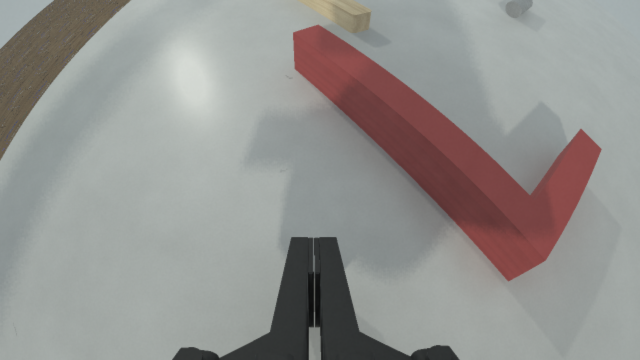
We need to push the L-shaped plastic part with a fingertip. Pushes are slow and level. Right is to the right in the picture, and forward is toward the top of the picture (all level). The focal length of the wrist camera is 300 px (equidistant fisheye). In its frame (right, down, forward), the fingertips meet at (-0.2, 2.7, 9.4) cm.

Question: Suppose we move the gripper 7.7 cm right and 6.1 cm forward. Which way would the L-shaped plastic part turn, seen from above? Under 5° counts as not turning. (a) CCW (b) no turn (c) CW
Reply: b
